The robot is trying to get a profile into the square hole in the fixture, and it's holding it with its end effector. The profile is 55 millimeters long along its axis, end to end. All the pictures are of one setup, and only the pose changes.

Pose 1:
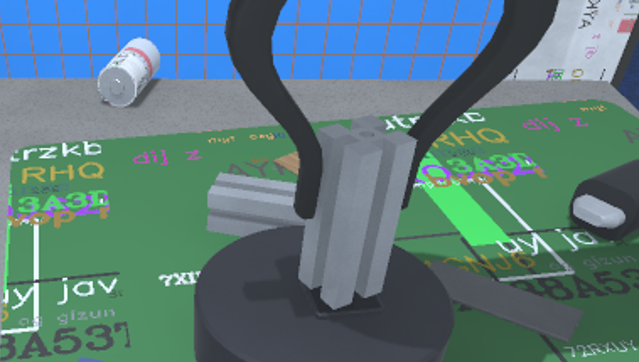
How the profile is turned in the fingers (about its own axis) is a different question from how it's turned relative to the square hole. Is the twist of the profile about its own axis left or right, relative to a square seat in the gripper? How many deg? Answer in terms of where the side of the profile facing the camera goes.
right, 21.0°
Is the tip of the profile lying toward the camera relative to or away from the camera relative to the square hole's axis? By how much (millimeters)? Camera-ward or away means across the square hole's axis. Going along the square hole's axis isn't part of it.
toward, 3 mm
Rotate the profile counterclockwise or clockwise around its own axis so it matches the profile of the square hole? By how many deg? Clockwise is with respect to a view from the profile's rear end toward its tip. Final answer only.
clockwise, 21.0°
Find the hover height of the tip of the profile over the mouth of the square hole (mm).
5 mm

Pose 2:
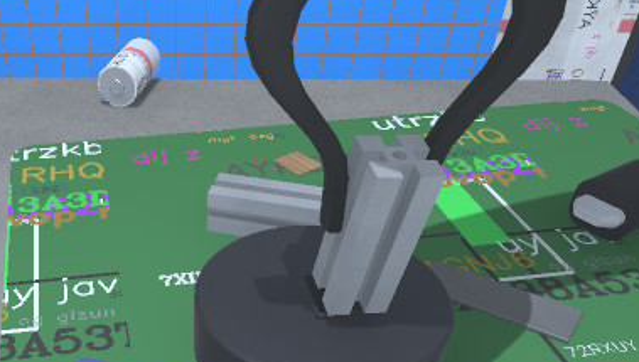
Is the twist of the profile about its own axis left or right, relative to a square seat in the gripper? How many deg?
left, 0.5°
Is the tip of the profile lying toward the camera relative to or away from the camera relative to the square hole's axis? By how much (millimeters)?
toward, 5 mm
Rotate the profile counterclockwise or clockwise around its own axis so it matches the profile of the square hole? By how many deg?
clockwise, 1.3°
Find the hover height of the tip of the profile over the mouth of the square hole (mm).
4 mm

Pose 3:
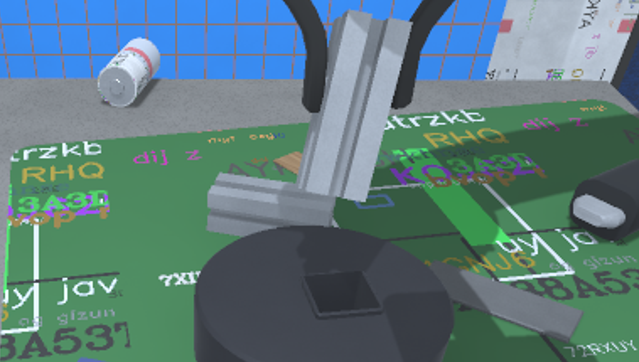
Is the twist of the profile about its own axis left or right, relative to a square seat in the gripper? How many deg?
left, 2.2°
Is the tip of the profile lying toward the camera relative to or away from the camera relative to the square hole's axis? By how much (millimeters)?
away, 13 mm
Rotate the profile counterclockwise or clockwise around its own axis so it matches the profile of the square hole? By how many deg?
counterclockwise, 8.9°
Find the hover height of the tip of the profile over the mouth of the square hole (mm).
30 mm

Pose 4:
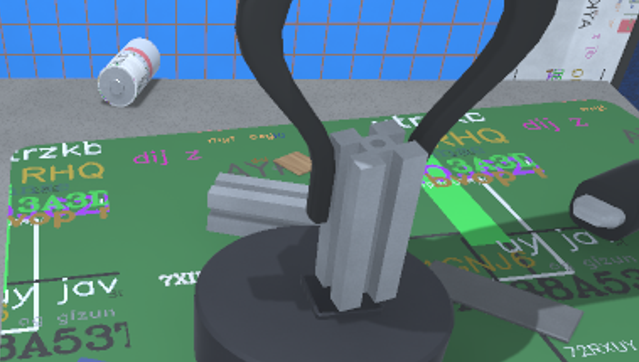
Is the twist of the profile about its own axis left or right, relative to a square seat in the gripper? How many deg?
right, 8.9°
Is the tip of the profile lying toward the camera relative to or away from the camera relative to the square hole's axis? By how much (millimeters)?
toward, 3 mm
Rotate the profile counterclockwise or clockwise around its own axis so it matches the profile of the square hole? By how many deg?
clockwise, 8.7°
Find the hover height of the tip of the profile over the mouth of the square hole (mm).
6 mm

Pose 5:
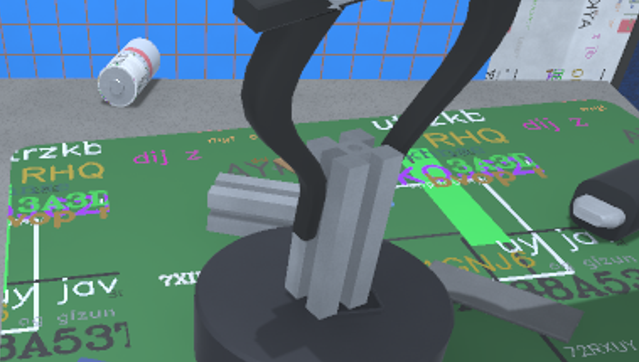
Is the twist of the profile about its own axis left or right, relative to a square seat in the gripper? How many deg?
left, 0.4°
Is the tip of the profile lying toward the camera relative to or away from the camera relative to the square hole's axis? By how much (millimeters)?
toward, 4 mm
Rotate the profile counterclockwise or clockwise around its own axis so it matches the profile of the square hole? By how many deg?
clockwise, 21.0°
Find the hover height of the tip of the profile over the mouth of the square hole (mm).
1 mm

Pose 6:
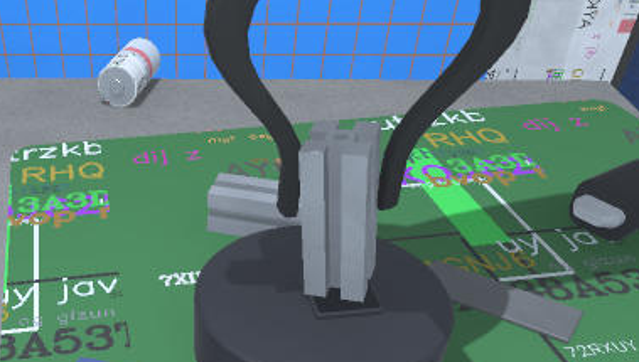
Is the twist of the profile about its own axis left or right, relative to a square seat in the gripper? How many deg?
left, 29.9°
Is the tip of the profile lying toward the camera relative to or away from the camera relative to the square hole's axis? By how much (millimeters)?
away, 3 mm
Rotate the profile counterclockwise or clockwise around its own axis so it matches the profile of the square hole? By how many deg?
counterclockwise, 30.0°
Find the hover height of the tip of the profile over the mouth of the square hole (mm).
3 mm

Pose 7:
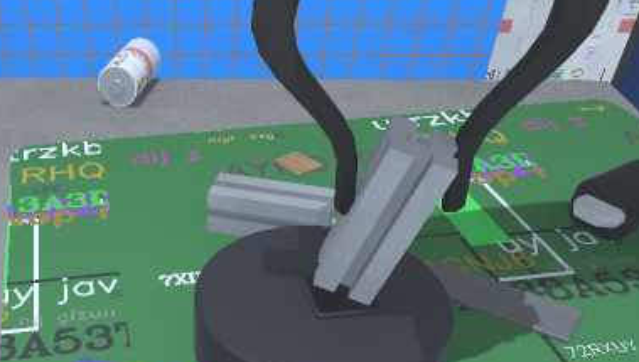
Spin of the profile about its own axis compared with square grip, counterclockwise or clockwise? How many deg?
clockwise, 9.5°
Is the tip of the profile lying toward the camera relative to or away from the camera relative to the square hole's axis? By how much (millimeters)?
0 mm
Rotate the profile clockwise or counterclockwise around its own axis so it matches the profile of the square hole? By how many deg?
counterclockwise, 21.7°
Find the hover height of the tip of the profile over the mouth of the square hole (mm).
6 mm

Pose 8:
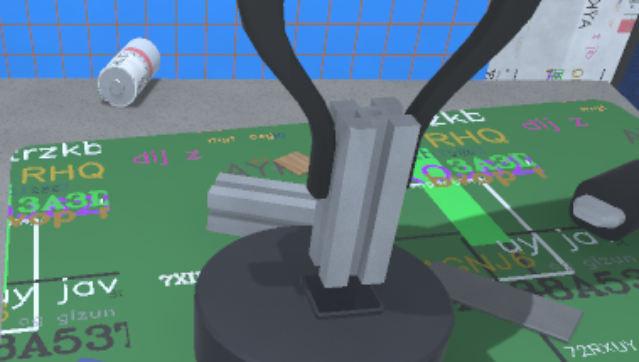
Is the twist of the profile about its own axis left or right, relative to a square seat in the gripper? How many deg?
0.0°
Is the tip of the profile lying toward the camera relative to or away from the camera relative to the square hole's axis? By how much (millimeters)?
0 mm
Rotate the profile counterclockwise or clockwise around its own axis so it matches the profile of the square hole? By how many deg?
0.0°
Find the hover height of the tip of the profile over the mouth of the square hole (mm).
10 mm
